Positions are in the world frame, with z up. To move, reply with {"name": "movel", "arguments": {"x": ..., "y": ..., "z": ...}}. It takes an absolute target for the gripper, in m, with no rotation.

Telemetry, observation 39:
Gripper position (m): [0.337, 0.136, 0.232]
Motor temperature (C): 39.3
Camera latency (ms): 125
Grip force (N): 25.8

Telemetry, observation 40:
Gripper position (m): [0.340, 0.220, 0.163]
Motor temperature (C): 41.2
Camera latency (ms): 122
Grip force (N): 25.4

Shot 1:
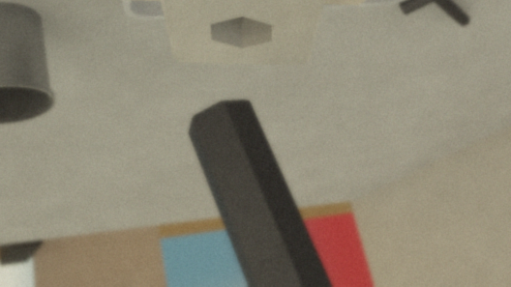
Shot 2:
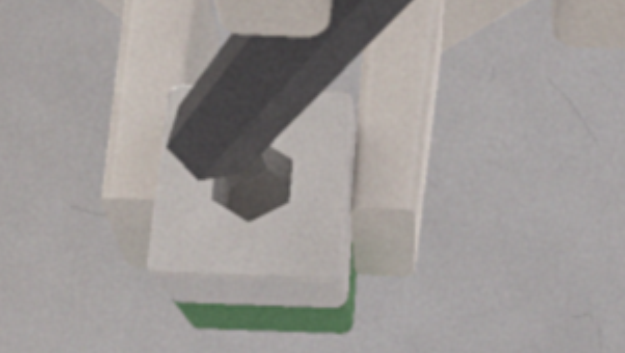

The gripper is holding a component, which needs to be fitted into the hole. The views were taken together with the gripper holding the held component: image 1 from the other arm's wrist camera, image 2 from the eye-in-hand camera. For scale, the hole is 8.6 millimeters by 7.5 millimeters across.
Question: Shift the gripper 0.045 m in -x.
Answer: {"name": "movel", "arguments": {"x": 0.295, "y": 0.220, "z": 0.163}}

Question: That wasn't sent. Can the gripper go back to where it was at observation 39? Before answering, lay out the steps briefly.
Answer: Now at [0.340, 0.220, 0.163]
Move by [-0.003, -0.084, 0.069]
x: 0.340 - 0.003 = 0.337
y: 0.220 - 0.084 = 0.136
z: 0.163 + 0.069 = 0.232
Answer: {"name": "movel", "arguments": {"x": 0.337, "y": 0.136, "z": 0.232}}
